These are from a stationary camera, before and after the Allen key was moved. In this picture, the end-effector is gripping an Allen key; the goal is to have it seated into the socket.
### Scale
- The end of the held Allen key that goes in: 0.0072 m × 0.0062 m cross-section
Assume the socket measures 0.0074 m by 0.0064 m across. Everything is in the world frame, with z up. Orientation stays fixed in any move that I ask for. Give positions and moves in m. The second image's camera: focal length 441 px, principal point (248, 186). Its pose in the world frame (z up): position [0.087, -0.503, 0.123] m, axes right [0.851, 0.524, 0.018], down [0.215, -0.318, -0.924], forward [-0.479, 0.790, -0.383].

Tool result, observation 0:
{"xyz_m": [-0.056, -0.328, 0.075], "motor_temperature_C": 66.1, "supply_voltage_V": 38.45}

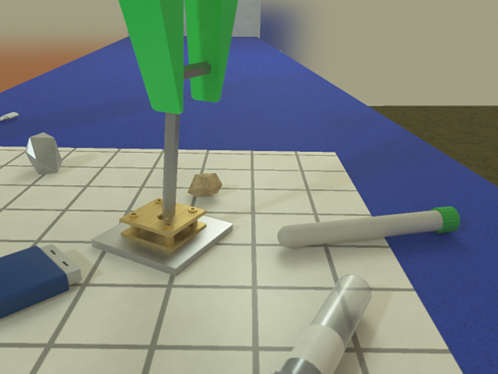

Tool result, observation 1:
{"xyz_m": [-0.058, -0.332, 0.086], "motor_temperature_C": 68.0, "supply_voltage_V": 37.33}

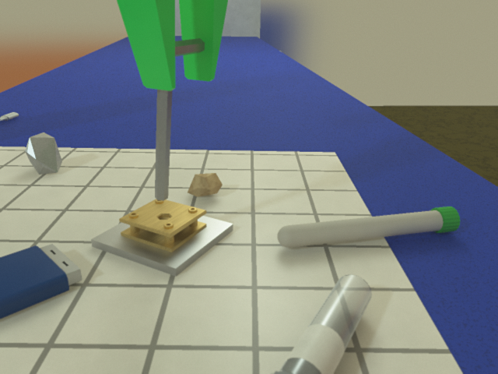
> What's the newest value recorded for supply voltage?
37.33 V
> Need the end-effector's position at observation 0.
[-0.056, -0.328, 0.075]
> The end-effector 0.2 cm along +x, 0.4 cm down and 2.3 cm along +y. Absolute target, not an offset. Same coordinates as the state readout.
[-0.056, -0.309, 0.082]
